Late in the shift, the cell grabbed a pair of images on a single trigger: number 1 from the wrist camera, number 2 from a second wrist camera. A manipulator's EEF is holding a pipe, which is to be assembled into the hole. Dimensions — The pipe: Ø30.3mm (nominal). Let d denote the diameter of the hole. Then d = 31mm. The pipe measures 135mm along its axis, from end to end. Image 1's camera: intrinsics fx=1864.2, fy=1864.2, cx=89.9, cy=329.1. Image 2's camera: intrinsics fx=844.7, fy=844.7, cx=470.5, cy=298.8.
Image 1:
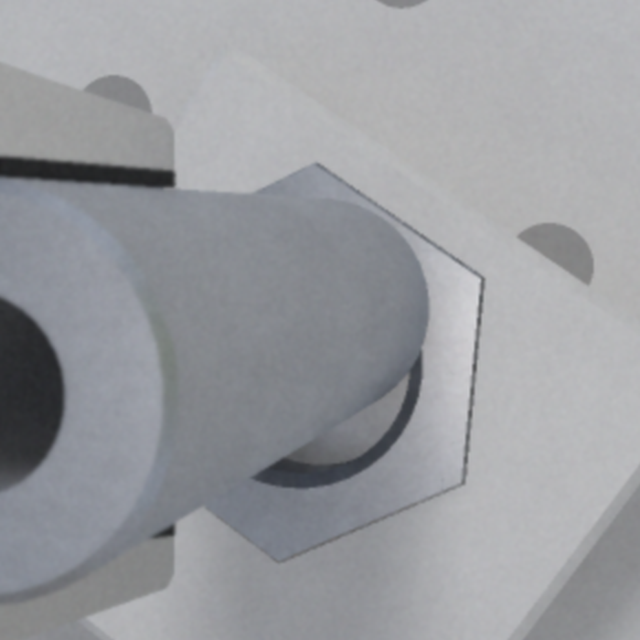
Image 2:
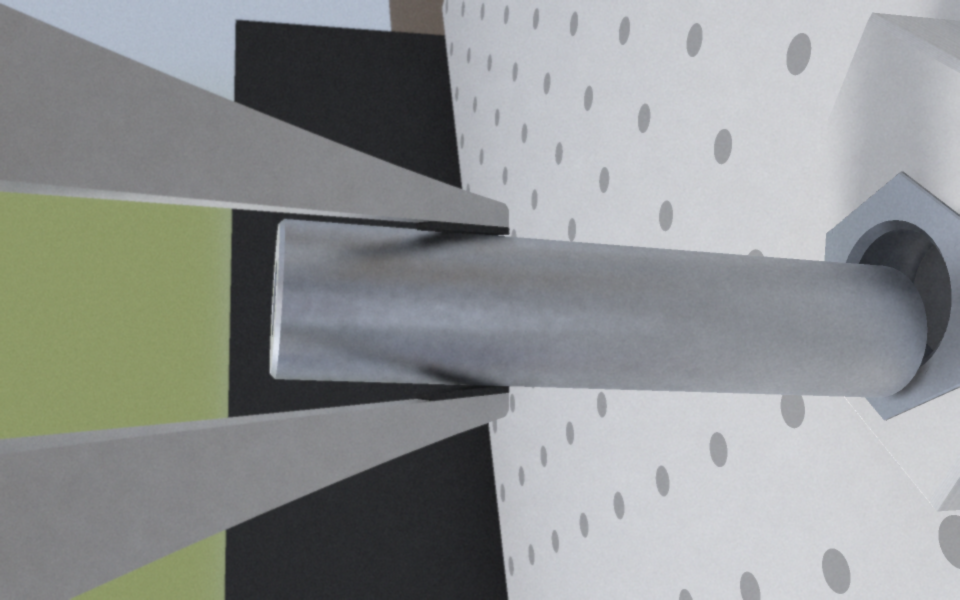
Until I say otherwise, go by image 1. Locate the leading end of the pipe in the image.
(319, 307)
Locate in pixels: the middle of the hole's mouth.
(296, 363)
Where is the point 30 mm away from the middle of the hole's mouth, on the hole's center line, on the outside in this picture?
(253, 367)
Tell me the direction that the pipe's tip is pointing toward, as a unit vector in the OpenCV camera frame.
[0.30, -0.06, 0.95]
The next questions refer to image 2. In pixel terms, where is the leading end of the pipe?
(876, 331)
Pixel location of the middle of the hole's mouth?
(890, 297)
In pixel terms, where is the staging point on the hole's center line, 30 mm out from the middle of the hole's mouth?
(772, 297)
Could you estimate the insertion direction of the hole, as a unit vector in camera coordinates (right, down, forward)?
[0.97, 0.00, 0.24]
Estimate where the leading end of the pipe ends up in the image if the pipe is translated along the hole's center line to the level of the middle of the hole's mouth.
(880, 331)
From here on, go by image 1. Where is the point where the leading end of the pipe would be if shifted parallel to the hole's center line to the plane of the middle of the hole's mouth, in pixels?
(320, 307)
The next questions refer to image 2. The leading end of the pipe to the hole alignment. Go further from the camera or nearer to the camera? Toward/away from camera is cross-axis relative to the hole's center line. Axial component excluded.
Nearer
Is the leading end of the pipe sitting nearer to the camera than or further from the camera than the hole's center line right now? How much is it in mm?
3.5 mm further
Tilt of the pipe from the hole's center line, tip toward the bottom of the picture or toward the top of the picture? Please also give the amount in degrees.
3° down
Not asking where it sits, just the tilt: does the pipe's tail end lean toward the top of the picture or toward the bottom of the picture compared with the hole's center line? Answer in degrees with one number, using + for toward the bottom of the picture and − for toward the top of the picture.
-3
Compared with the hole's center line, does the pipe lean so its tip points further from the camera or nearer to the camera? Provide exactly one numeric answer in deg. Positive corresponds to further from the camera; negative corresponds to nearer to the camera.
+1
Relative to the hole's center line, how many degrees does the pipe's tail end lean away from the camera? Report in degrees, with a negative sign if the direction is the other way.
-1
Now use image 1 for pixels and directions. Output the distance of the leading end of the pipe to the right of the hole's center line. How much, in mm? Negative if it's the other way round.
+3.4
